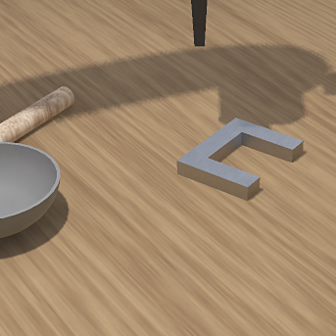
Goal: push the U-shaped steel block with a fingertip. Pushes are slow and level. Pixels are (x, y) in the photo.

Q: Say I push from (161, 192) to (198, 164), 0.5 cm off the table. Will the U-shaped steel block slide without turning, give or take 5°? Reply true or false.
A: false
